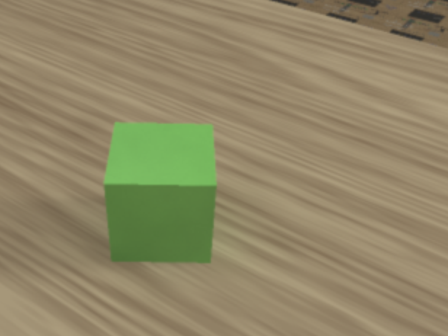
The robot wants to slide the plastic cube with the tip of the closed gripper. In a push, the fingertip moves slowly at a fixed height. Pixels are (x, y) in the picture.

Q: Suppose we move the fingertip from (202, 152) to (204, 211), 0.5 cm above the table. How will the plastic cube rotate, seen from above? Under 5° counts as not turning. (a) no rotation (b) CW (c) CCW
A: b
